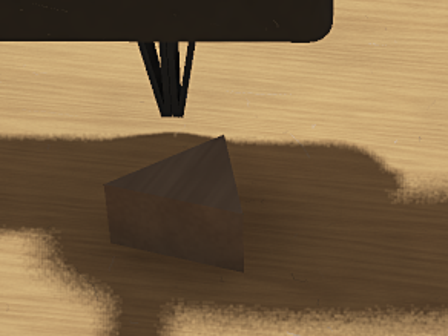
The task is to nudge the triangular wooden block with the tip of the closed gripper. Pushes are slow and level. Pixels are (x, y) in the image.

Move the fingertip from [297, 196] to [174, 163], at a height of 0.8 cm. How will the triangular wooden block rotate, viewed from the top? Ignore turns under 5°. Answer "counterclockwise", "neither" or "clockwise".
counterclockwise
